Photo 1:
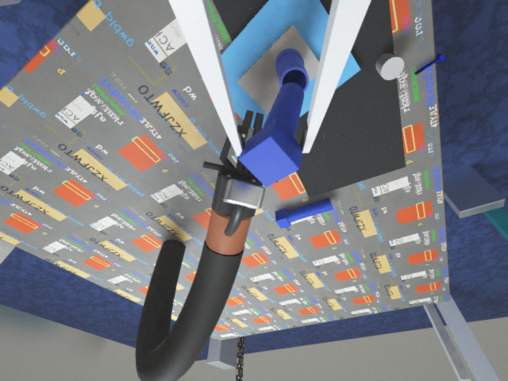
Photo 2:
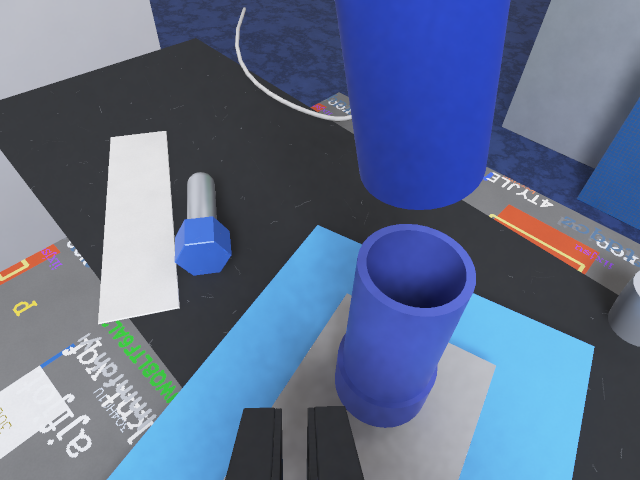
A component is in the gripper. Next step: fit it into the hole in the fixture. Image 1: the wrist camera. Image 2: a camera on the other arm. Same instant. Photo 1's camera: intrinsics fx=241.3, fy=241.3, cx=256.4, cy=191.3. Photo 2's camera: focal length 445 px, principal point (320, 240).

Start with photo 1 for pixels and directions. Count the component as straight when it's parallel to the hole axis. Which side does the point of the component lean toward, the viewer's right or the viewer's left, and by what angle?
The viewer's right, 11°
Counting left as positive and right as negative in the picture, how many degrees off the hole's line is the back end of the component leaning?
11°
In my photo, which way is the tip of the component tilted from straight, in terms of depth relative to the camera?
Away from the camera
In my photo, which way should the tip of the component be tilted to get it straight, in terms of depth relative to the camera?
Toward the camera
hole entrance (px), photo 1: (294, 82)
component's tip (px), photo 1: (291, 96)
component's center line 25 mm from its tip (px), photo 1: (288, 105)
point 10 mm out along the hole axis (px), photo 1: (295, 85)
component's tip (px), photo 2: (420, 164)
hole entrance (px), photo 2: (416, 266)
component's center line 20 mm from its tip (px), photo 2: (420, 87)
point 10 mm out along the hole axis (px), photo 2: (422, 243)
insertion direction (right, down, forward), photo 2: [-0.04, 0.67, 0.74]
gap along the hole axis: 40 mm
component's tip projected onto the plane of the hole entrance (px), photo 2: (393, 272)
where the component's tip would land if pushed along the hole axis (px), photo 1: (288, 83)
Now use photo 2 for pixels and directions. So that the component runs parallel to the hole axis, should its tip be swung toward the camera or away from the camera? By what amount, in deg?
7 degrees toward
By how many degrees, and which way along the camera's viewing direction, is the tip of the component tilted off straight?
7° away from the camera
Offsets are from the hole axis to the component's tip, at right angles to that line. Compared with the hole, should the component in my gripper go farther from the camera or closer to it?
It should go farther from the camera.
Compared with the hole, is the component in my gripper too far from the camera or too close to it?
It's too close to the camera.
